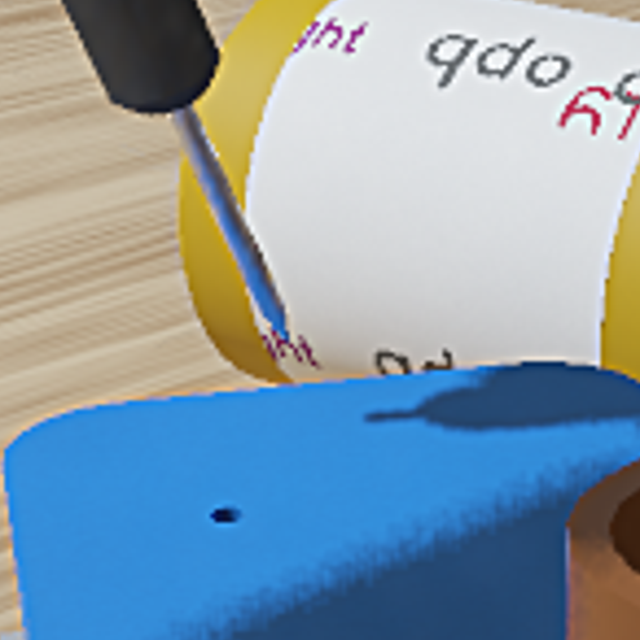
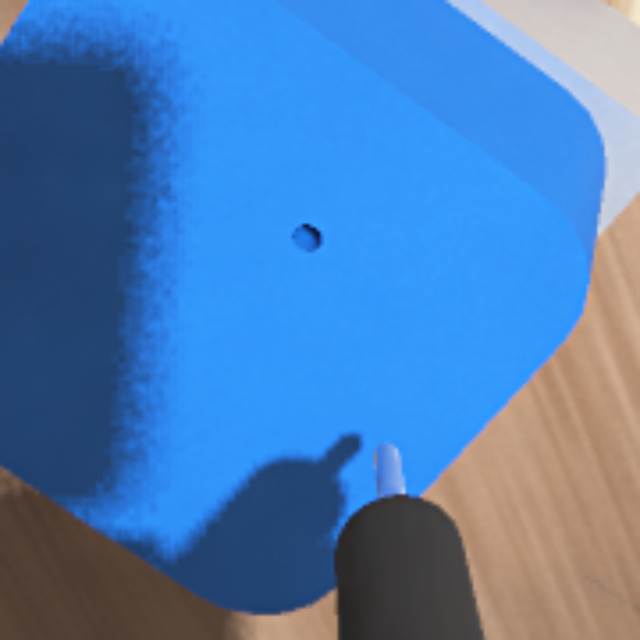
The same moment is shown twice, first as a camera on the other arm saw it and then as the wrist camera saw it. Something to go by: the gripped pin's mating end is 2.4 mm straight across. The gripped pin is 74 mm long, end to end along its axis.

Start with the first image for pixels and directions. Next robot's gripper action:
Swing the gripped pin's back end 19° right, pivoting on its leading end. Move the gripped pin 6.2 mm left and 17.2 mm to the near side. Then guide it straight in.
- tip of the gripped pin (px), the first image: (287, 341)
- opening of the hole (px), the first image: (227, 515)
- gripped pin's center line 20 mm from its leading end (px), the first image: (196, 144)
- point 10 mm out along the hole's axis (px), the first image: (219, 409)
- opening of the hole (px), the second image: (307, 238)
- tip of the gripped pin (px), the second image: (384, 443)
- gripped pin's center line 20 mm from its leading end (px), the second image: (395, 525)
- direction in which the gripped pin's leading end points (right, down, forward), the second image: [-0.07, -0.21, 0.98]
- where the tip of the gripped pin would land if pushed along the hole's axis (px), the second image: (399, 395)
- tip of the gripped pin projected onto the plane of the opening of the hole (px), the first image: (292, 423)
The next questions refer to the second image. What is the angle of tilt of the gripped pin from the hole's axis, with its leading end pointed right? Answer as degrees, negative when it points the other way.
-7
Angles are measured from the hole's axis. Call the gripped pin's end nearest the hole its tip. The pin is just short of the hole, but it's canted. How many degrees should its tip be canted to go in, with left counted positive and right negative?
-7°
